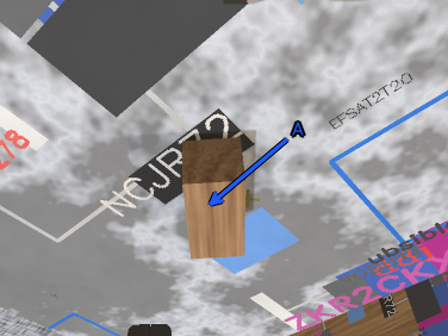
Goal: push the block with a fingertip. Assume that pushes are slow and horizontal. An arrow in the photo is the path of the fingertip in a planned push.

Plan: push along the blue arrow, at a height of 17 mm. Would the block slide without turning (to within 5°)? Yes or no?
No
